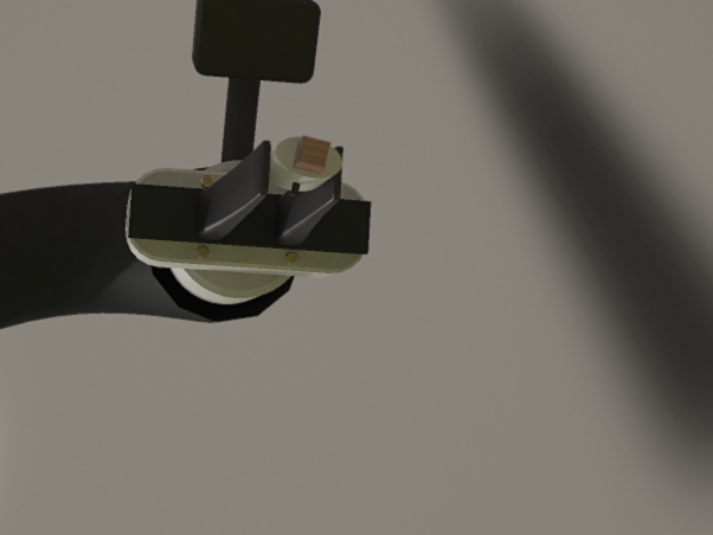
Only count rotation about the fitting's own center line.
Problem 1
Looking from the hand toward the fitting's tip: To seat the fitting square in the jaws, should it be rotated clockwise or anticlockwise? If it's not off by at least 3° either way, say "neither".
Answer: clockwise
